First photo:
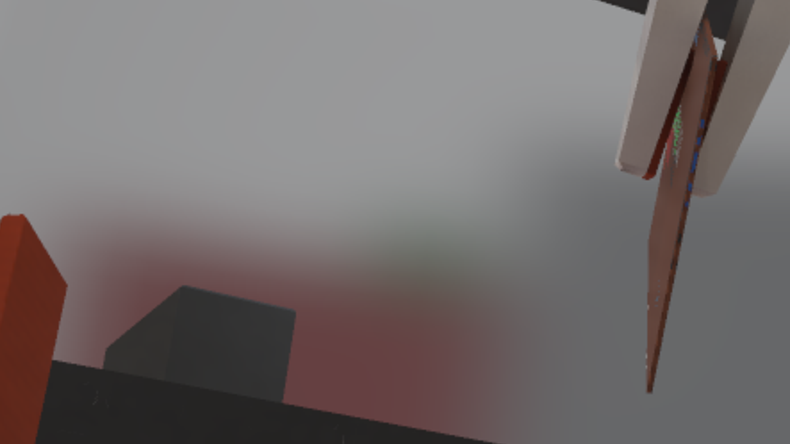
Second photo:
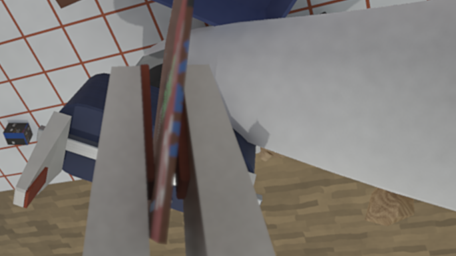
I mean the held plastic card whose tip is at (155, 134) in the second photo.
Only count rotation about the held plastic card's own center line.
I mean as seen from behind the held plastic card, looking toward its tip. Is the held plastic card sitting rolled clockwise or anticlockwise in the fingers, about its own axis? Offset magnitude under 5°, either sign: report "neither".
clockwise
